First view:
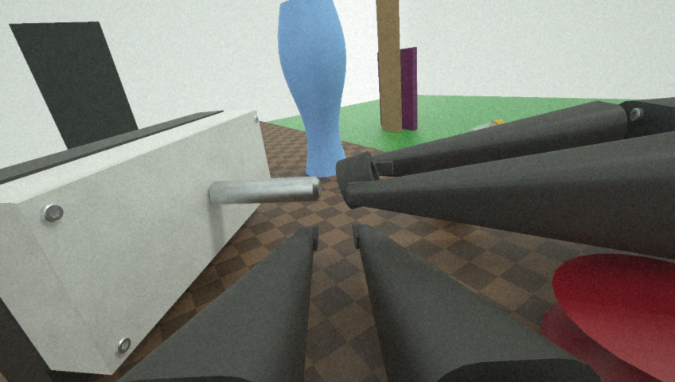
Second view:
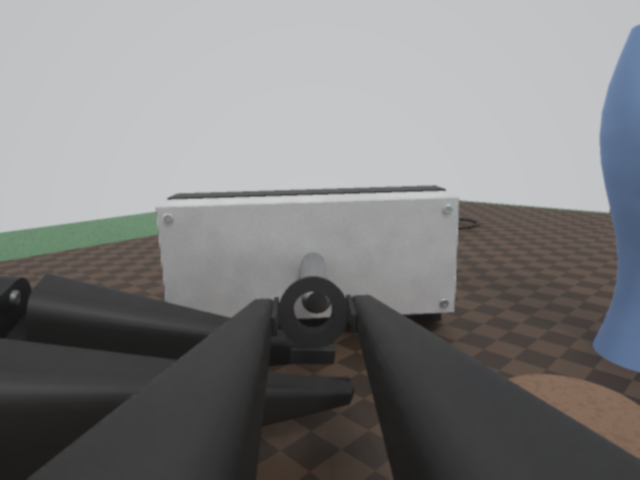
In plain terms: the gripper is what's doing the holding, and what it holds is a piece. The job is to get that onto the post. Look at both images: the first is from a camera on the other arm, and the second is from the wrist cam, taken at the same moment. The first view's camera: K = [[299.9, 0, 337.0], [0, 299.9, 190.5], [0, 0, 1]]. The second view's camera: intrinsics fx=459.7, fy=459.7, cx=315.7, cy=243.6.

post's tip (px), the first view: (319, 188)
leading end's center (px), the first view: (345, 185)
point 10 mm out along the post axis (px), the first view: (342, 187)
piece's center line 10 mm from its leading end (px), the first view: (368, 178)
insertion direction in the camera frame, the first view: [-0.98, 0.04, 0.18]
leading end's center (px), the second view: (312, 308)
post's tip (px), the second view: (316, 301)
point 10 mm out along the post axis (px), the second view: (318, 311)
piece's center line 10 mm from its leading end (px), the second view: (313, 311)
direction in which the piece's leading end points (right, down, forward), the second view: [-0.02, 0.04, 1.00]
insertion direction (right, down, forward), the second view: [-0.04, -0.22, 0.97]
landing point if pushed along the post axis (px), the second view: (311, 296)
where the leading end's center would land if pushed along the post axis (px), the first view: (318, 186)
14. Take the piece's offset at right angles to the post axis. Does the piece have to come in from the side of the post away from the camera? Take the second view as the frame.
No
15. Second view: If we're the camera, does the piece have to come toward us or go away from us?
away from us
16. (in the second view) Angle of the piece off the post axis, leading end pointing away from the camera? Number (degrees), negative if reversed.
15.3
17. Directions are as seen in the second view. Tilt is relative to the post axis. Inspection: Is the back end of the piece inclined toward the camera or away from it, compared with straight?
The back end is inclined 15.3° toward the camera.
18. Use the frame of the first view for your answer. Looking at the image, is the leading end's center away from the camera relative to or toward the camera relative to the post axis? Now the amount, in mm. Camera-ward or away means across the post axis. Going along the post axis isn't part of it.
2.3 mm toward
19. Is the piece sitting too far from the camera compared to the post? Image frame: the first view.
No
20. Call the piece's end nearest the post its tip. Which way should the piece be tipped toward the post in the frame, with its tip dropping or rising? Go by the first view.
rising
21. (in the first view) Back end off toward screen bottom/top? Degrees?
Toward screen top, 13.9°
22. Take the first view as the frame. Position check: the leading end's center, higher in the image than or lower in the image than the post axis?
higher
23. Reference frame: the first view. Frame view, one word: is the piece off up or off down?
up
